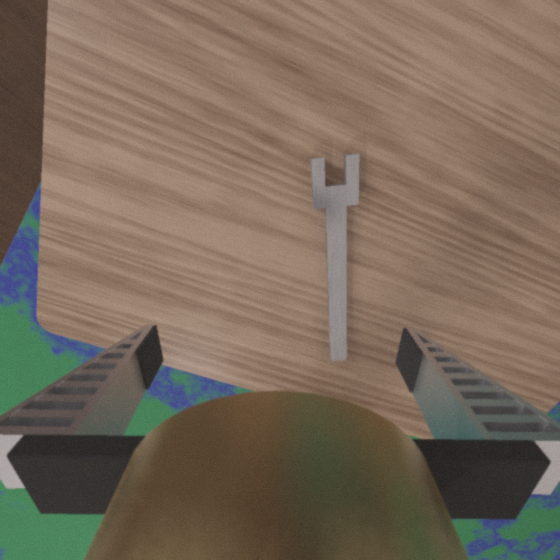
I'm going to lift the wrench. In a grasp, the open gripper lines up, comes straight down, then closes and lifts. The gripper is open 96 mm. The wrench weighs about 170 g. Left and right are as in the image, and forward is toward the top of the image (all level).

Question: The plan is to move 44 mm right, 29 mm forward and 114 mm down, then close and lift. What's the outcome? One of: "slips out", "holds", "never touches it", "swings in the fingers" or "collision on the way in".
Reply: holds

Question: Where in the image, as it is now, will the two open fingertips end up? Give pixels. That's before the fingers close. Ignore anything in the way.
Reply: (275, 209) and (412, 210)

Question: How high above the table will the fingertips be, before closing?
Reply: 5 mm

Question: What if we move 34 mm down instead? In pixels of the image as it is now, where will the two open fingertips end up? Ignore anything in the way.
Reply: (185, 301) and (375, 303)

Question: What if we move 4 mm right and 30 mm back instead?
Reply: (181, 397) and (396, 400)
